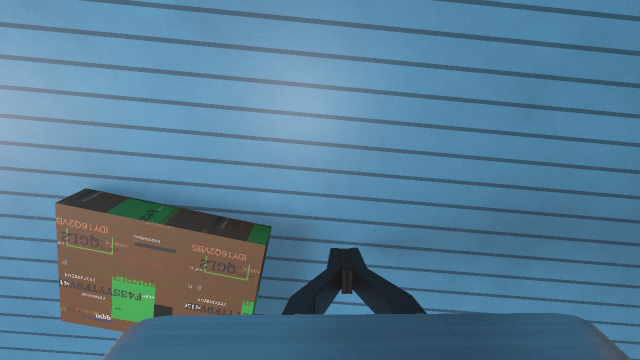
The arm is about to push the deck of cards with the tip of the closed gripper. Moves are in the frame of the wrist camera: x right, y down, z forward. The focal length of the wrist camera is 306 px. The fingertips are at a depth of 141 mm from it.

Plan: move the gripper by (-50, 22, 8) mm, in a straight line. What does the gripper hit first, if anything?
The deck of cards

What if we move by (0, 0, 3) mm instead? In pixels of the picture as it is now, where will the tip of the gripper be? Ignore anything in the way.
(343, 256)

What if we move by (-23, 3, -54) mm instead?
(279, 318)

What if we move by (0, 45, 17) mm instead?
(341, 337)
